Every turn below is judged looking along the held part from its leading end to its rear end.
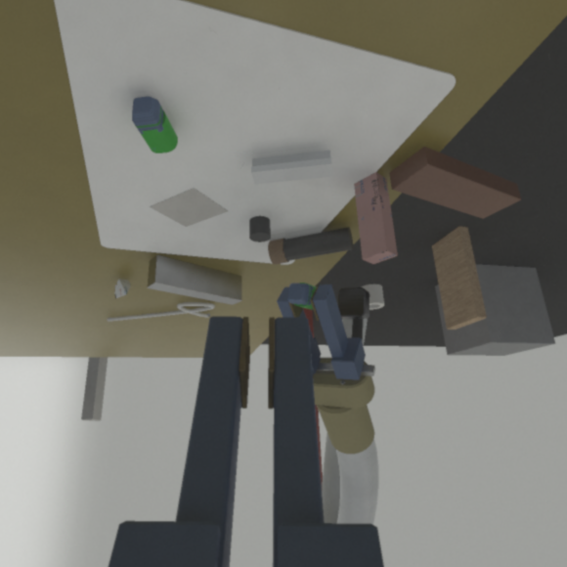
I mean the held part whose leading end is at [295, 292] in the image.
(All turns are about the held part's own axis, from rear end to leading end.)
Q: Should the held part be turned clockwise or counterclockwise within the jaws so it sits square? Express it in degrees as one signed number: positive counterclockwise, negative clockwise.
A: 6

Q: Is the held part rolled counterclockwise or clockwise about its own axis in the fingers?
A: Clockwise

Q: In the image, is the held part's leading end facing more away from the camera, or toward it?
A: Toward
